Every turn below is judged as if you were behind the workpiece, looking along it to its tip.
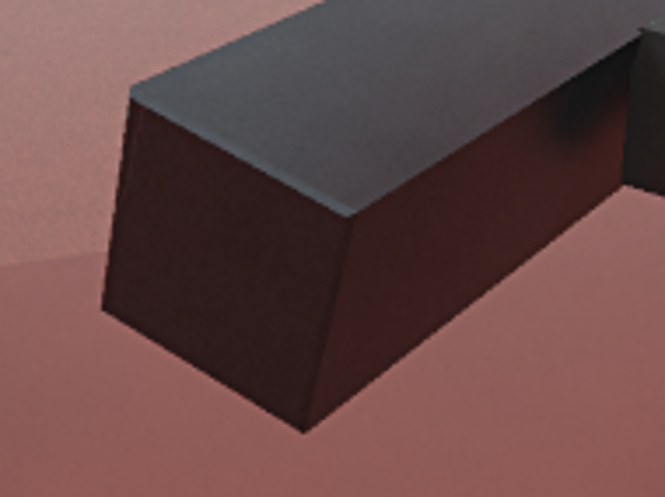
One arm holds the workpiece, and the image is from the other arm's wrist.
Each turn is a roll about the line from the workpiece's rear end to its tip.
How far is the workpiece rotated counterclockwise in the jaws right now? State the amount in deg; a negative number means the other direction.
13.1
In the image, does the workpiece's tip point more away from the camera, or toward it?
toward
